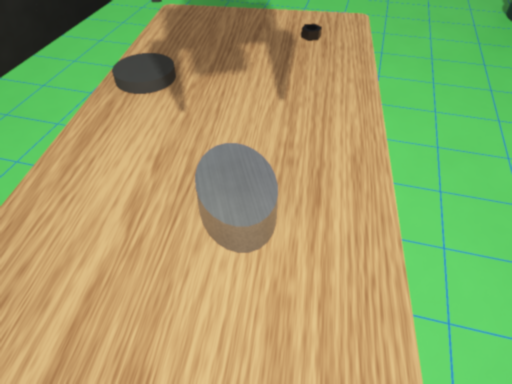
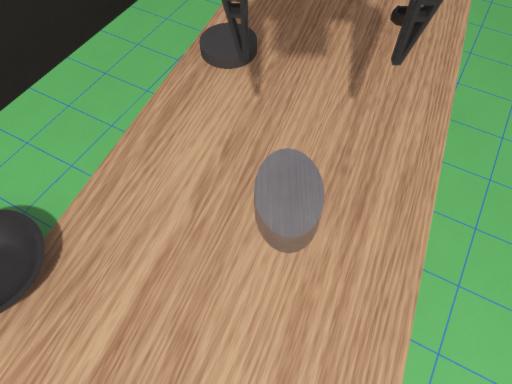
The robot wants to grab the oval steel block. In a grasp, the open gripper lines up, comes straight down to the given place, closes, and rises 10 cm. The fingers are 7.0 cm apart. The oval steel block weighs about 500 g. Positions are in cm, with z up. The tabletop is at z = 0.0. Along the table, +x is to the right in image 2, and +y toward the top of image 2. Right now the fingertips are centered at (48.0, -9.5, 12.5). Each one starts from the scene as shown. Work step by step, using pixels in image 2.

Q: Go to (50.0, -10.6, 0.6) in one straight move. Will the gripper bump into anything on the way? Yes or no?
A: Path of the gripper's tip: (319, 60) to (328, 207)
Height above the table: 12.5 cm to 0.6 cm
After 10.5 cm, a finger hits the oval steel block at (276, 187).
Answer: Yes

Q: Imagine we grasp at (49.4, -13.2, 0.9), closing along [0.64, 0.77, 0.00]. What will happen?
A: Open fingertips: (292, 274) and (351, 203)
Their height above the table: 0.9 cm
Way in: clear.
Between the pads: nothing. They close 0.4 cm to the side of it.
Answer: The fingers miss it, and close on air.

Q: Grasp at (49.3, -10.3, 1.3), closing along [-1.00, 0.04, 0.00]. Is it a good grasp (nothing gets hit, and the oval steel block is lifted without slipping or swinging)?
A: Open fingertips: (269, 195) and (368, 198)
Their height above the table: 1.3 cm
Way in: a finger hits the oval steel block at (269, 185).
Answer: No.

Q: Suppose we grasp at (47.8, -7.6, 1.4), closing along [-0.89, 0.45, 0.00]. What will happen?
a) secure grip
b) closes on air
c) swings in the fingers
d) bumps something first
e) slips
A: Open fingertips: (254, 150) and (341, 184)
Their height above the table: 1.4 cm
Way in: clear.
The fingers overlap it by 0.9 cm from their tips.
They meet a corner or a slope.
That's too steep for friction to hold.
Answer: e

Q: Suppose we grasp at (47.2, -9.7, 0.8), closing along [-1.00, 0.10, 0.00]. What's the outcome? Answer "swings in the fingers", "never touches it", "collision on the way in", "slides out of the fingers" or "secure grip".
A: Open fingertips: (240, 190) and (336, 198)
Their height above the table: 0.8 cm
Way in: clear.
The fingers overlap it by 1.5 cm from their tips.
Width at the pads: 4.7 cm
Once gripped, the pads press on it about 5° from head-on.
Weight: about 500 g
Center of mass: (288, 198), 0.6 cm horizontally from the middle of where it's gripped
The pads can hold that.
Answer: secure grip

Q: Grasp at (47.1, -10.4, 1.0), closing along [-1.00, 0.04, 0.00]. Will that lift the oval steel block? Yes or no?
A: Open fingertips: (239, 198) and (337, 201)
Their height above the table: 1.0 cm
Way in: clear.
The fingers overlap it by 1.3 cm from their tips.
Width at the pads: 4.7 cm
Once gripped, the pads press on it head-on.
Weight: about 500 g
Center of mass: (288, 198), 0.1 cm horizontally from the middle of where it's gripped
The pads can hold that.
Answer: Yes

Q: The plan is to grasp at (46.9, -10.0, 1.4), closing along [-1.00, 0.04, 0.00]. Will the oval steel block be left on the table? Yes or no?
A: Open fingertips: (236, 192) and (335, 195)
Their height above the table: 1.4 cm
Way in: clear.
The fingers overlap it by 1.0 cm from their tips.
Width at the pads: 4.7 cm
Once gripped, the pads press on it about 5° from head-on.
Weight: about 500 g
Center of mass: (288, 198), 0.3 cm horizontally from the middle of where it's gripped
The pads can hold that.
Answer: No

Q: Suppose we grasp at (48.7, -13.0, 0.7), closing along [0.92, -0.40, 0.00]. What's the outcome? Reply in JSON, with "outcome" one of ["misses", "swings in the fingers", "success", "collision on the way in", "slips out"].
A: Open fingertips: (265, 217) and (362, 254)
Their height above the table: 0.7 cm
Way in: a finger hits the oval steel block at (266, 203).
Answer: {"outcome": "collision on the way in"}
